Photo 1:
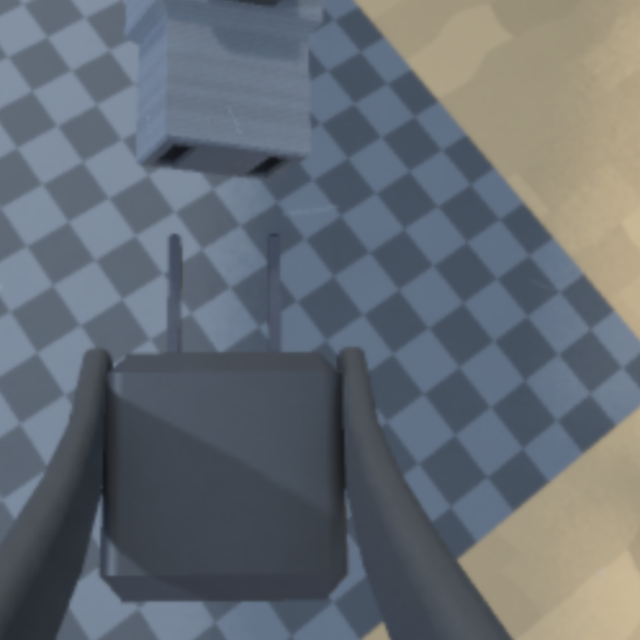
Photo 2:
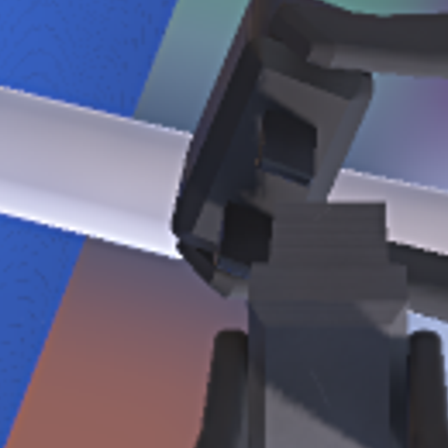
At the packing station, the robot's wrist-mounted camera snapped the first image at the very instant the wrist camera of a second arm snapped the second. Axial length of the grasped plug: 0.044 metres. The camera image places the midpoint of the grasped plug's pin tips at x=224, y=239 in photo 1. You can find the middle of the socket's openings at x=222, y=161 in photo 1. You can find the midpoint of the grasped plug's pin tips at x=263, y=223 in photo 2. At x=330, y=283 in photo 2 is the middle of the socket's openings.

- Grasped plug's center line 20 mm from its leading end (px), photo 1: x=224, y=396
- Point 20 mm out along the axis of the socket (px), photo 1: x=222, y=318
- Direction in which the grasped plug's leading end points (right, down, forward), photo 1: [-0.01, -0.93, 0.37]
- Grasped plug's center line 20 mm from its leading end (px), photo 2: x=271, y=153
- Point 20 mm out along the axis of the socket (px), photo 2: x=331, y=205
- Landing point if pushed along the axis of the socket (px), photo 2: x=260, y=256
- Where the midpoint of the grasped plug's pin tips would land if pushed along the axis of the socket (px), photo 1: x=224, y=180
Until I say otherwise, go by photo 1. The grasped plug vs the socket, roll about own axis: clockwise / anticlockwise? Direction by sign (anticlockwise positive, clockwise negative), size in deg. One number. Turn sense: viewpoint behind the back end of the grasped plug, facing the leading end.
22
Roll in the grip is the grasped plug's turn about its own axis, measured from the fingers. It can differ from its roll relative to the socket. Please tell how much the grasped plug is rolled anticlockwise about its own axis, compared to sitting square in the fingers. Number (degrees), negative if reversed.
0
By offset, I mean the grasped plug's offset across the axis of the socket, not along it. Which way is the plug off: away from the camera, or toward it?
away
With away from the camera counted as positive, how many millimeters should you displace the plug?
-8.0 mm
